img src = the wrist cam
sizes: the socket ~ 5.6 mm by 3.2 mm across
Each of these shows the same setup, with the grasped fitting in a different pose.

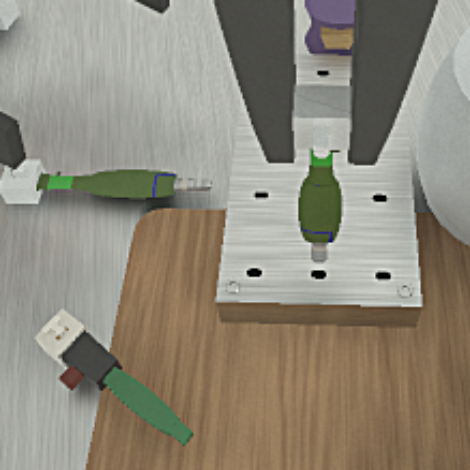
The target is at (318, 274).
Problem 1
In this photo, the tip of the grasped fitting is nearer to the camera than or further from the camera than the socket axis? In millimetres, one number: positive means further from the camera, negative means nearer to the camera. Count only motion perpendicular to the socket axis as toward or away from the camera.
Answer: 0.0
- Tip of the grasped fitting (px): (319, 261)

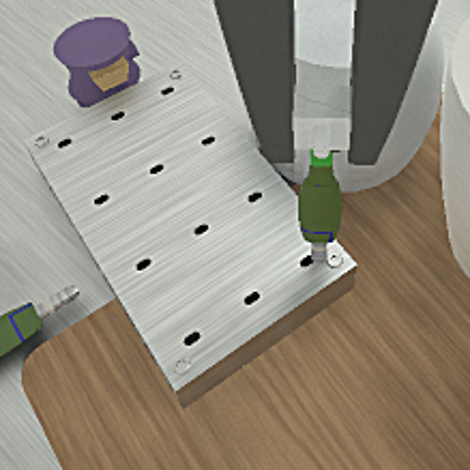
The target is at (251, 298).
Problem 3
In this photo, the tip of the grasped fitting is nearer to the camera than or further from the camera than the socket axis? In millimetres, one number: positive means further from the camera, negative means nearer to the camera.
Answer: 12.0
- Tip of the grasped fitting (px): (319, 261)

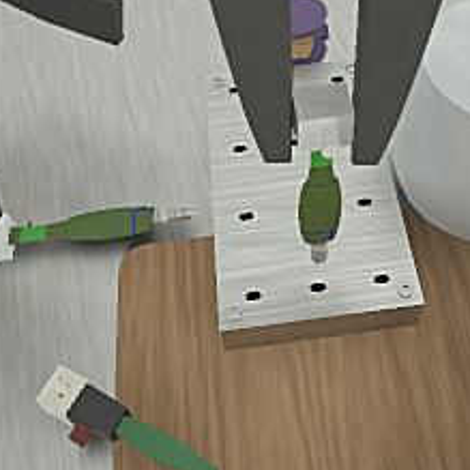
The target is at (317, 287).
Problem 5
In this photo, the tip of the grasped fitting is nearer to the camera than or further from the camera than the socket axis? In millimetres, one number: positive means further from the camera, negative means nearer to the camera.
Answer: 4.0
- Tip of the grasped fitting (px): (319, 261)

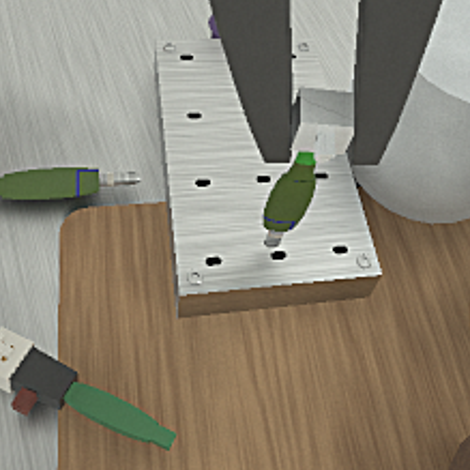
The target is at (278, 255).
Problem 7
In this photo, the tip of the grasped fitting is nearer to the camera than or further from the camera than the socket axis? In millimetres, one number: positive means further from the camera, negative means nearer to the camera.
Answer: 0.4
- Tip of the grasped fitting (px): (270, 245)

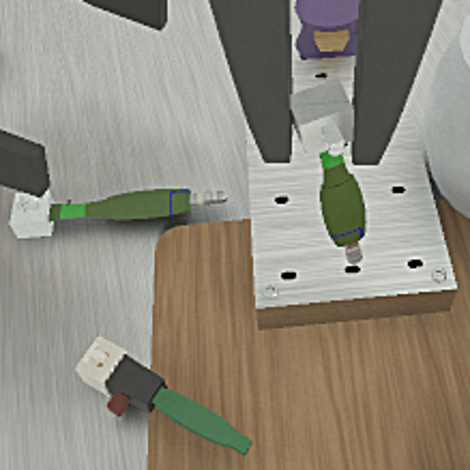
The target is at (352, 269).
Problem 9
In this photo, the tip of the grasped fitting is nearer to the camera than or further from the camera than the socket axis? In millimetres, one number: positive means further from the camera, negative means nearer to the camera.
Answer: -3.6
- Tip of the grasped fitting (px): (355, 261)

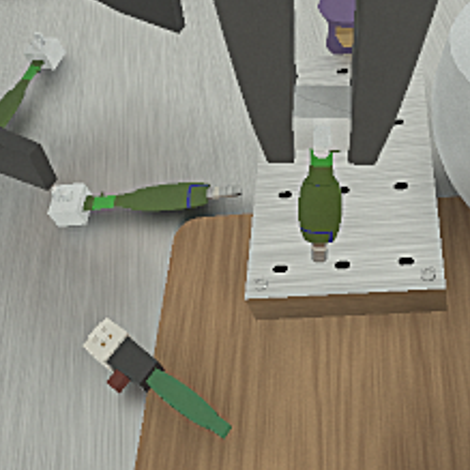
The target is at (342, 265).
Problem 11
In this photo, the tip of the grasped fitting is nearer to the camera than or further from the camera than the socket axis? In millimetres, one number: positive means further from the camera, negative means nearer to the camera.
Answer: -3.3
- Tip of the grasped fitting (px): (319, 261)

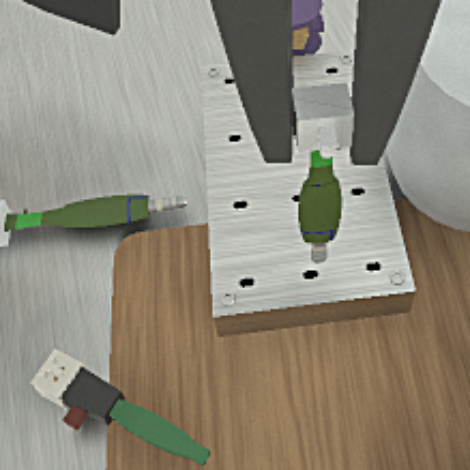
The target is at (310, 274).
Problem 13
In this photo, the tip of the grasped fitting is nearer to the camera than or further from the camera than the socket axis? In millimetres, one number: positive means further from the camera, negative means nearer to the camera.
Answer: -0.8
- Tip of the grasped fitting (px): (319, 261)

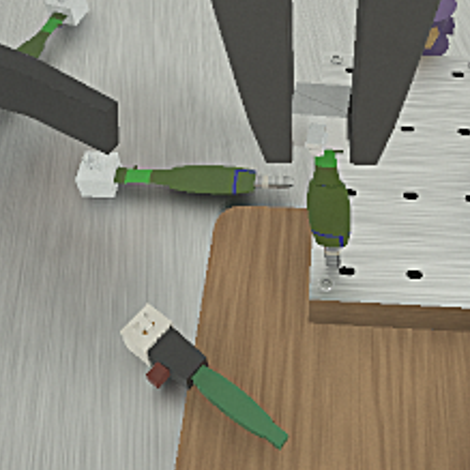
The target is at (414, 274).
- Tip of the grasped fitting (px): (333, 266)
